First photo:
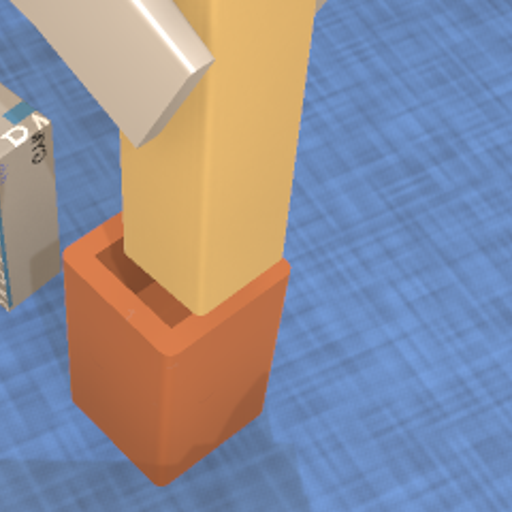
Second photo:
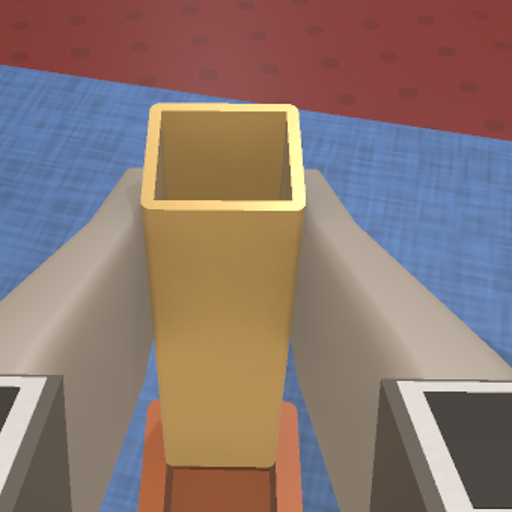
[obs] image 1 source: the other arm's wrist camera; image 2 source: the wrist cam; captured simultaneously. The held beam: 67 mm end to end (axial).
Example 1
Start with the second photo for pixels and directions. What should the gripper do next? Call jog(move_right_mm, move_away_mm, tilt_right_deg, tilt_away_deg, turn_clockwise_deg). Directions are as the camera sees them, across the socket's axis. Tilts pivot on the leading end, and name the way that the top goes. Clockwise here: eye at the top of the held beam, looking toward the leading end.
jog(0.2, -6.2, 0, 3, 1)

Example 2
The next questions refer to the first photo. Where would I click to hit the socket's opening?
[176, 261]

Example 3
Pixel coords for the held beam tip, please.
[203, 252]

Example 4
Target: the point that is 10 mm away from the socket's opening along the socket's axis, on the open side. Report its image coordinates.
[178, 223]

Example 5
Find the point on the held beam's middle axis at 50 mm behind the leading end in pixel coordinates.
[214, 4]

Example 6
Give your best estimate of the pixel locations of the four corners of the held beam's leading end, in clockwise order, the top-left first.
[120, 249], [206, 191], [286, 255], [199, 318]

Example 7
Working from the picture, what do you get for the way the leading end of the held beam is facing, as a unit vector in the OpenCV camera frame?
[0.03, 0.48, 0.87]

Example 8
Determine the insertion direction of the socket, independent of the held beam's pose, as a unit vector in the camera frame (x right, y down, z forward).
[0.00, 0.46, 0.89]

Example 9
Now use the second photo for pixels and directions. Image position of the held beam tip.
[220, 417]

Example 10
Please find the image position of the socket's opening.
[221, 467]

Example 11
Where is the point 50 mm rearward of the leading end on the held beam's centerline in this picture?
[222, 242]

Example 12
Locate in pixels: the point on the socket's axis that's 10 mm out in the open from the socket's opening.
[221, 440]

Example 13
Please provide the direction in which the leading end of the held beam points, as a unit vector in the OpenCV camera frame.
[0.00, 0.66, 0.75]

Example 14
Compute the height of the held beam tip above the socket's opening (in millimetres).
7.9 mm

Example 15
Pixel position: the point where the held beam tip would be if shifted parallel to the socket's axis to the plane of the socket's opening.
[220, 439]

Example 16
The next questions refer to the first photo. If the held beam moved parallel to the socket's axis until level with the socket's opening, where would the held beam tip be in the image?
[200, 281]

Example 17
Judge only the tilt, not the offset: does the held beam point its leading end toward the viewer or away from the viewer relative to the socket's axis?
Toward

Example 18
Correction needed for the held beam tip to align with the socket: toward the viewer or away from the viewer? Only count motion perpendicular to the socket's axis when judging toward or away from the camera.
Away

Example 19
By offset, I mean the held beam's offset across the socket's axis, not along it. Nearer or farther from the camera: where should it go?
farther
